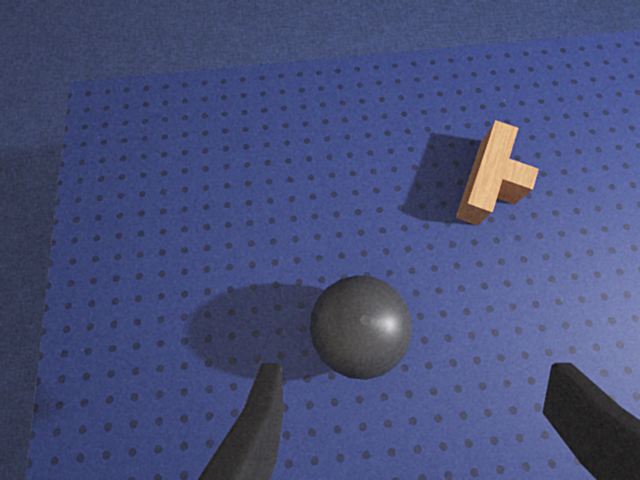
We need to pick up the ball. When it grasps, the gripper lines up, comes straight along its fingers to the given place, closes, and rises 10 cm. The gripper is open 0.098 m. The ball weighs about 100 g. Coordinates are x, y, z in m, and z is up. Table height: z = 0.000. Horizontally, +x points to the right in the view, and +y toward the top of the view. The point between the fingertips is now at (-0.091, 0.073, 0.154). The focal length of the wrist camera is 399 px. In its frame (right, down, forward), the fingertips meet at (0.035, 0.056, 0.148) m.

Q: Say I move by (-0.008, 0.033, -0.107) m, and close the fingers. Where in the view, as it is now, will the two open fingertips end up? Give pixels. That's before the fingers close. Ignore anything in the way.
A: (287, 328) and (437, 327)

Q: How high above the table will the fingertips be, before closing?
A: 0.046 m

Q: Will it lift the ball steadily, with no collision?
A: Yes

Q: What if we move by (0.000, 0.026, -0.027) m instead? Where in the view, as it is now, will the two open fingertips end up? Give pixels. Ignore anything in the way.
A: (290, 326) and (505, 326)

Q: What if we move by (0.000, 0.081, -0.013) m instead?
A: (290, 202) and (500, 201)

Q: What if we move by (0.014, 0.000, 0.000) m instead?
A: (320, 389) and (585, 389)
